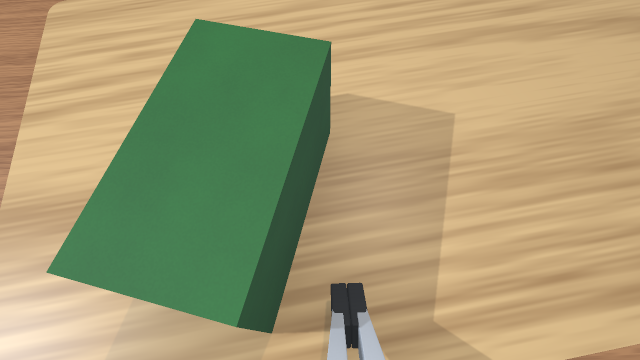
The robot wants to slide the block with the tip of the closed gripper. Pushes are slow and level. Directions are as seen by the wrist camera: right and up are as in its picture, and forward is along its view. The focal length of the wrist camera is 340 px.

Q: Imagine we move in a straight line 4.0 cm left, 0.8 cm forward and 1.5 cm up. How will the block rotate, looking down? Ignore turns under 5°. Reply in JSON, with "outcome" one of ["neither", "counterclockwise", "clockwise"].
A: {"outcome": "clockwise"}

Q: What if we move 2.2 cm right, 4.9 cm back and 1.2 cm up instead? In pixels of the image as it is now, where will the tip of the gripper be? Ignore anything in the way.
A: (442, 310)
